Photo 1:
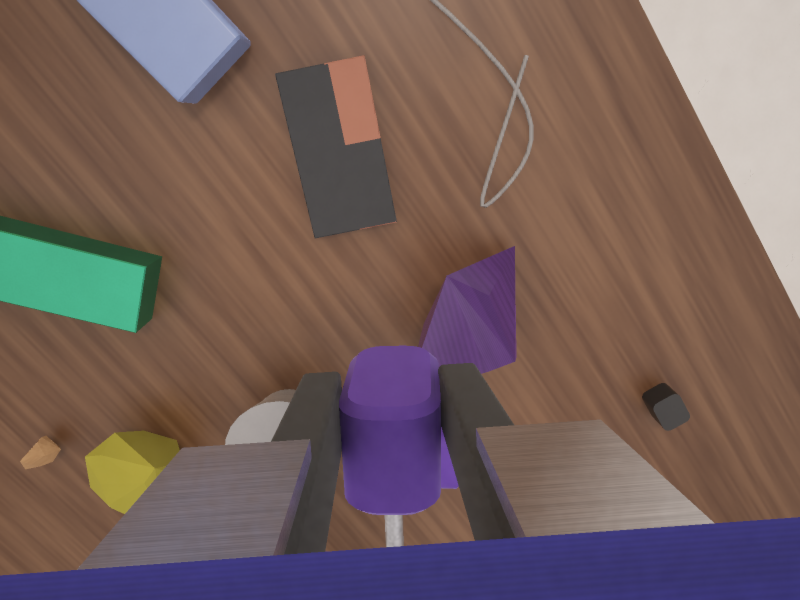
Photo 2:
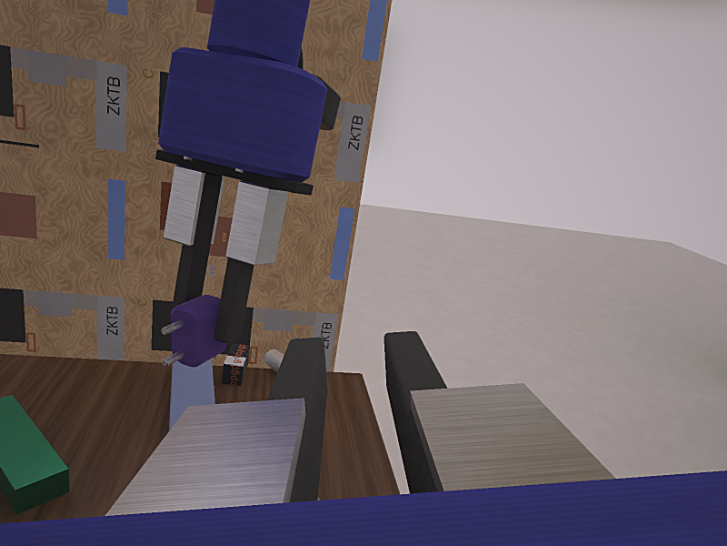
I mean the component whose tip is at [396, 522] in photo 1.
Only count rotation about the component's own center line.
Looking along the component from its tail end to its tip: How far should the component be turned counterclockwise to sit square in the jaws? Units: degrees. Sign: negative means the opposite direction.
4.6

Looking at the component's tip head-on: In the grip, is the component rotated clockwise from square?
no

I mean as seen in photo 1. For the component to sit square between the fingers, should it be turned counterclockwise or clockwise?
counterclockwise

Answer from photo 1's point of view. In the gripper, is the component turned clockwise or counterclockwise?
clockwise
